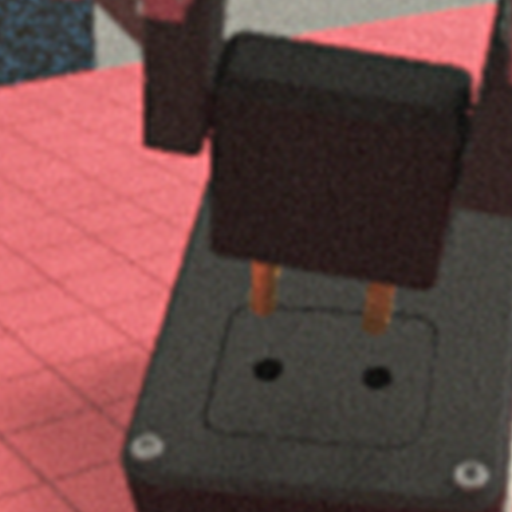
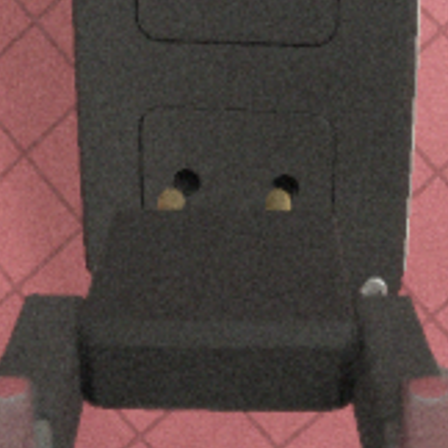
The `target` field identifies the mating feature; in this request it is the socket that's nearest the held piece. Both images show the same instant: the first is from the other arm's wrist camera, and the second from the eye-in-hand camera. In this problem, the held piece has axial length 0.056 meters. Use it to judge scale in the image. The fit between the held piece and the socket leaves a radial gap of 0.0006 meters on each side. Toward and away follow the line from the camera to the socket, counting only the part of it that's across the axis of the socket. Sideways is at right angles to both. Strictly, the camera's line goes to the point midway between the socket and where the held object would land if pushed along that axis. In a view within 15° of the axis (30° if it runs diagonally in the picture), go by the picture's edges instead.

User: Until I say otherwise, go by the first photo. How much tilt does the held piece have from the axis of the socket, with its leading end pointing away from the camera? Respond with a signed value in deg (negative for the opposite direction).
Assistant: 4.8

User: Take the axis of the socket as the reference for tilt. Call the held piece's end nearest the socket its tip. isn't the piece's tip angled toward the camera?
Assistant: no

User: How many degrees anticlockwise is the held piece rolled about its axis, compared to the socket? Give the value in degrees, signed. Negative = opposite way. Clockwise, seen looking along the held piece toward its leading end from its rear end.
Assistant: -0.3

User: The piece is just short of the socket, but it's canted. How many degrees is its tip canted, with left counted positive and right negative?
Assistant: +7.9°

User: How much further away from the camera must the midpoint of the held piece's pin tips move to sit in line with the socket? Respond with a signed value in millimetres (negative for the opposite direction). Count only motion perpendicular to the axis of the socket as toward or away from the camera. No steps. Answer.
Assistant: -1.9

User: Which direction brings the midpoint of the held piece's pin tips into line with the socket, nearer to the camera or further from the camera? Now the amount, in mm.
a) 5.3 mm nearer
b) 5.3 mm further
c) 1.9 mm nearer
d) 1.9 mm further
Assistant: c

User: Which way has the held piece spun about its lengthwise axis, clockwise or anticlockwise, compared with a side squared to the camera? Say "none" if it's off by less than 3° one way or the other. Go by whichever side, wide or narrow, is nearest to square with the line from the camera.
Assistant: Clockwise
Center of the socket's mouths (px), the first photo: [322, 373]
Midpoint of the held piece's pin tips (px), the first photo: [318, 317]
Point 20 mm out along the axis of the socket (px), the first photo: [313, 294]
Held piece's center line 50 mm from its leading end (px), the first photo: [342, 98]
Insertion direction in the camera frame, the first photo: [0.06, 0.72, 0.69]
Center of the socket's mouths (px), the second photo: [235, 185]
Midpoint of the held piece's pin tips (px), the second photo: [224, 199]
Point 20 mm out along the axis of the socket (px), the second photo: [216, 226]
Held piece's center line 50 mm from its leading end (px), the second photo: [217, 353]
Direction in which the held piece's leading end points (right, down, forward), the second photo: [0.04, -0.30, 0.95]
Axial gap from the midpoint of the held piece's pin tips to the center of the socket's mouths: 12.2 mm
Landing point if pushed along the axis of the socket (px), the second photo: [235, 175]
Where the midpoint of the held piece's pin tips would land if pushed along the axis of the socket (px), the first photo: [324, 365]
